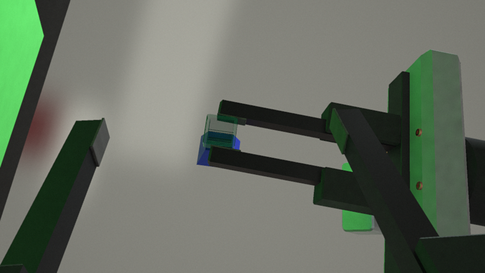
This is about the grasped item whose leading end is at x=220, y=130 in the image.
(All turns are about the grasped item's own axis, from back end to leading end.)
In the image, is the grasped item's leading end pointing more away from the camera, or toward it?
toward
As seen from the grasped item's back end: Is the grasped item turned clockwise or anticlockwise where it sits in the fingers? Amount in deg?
clockwise, 3 degrees
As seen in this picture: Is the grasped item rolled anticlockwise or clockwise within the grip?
anticlockwise
